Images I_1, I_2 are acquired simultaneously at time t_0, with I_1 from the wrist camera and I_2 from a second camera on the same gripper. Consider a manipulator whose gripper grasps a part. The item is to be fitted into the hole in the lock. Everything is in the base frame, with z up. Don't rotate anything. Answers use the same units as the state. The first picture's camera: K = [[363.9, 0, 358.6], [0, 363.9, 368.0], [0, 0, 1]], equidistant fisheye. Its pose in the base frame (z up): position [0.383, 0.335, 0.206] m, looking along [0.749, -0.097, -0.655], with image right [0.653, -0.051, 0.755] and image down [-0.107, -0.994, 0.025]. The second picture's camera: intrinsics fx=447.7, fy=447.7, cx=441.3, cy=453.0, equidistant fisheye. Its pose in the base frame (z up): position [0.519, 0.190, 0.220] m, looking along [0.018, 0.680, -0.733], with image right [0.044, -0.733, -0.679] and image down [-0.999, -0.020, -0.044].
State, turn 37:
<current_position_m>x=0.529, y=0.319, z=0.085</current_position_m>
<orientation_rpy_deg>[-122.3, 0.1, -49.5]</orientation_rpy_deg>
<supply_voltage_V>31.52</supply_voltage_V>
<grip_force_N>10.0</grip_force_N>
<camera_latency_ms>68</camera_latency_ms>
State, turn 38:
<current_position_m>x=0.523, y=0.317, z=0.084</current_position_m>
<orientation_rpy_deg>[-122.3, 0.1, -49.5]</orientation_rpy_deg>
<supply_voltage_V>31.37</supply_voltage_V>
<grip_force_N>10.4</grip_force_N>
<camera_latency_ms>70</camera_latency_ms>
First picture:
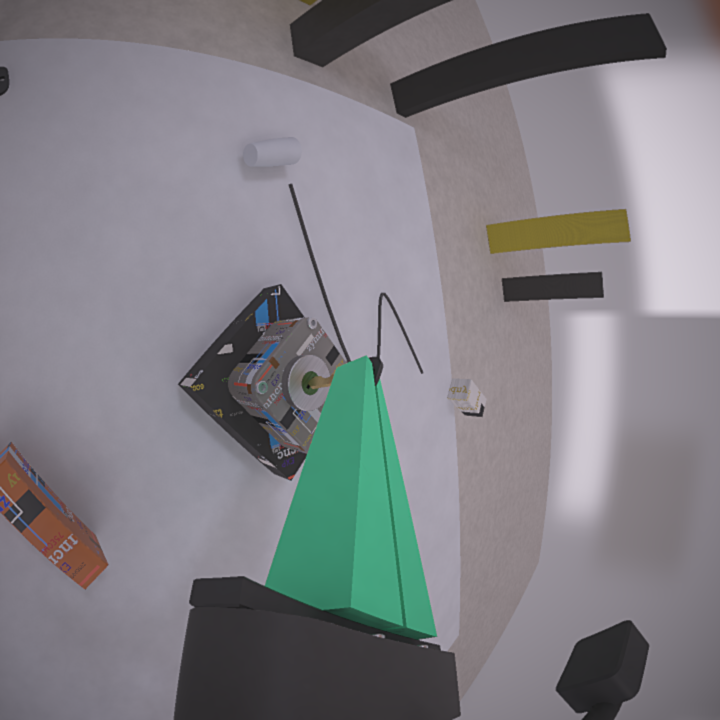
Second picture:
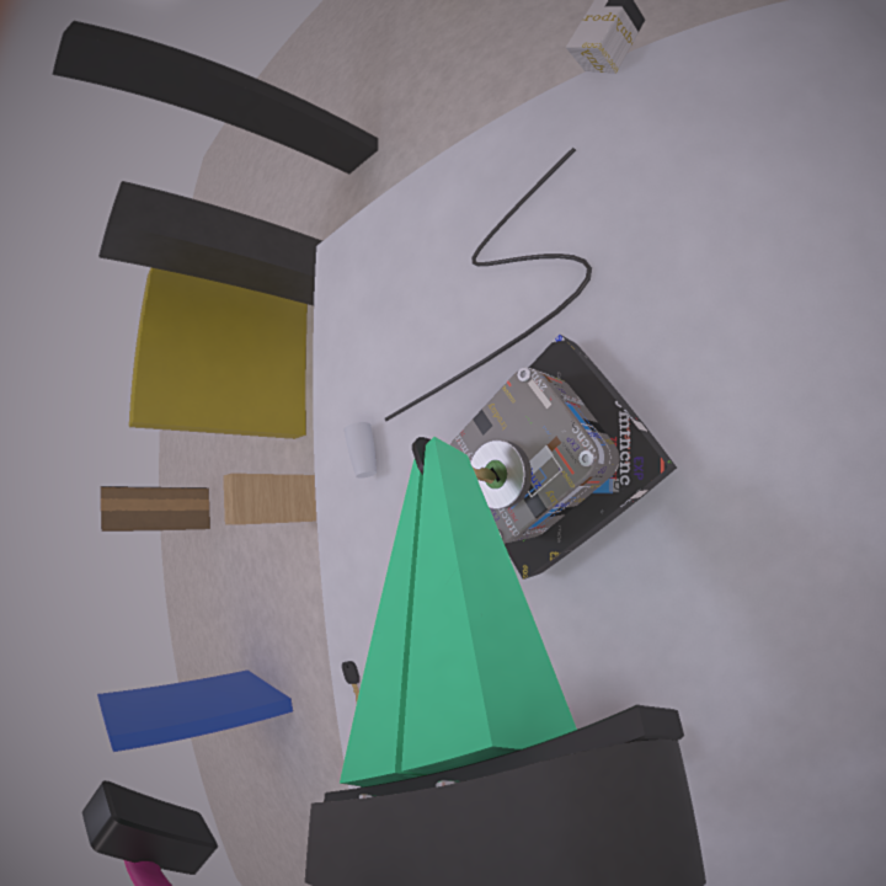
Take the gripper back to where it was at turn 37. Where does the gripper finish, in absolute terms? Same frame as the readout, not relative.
x=0.529, y=0.319, z=0.085

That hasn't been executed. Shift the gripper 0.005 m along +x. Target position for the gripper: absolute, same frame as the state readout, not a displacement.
x=0.528, y=0.317, z=0.084
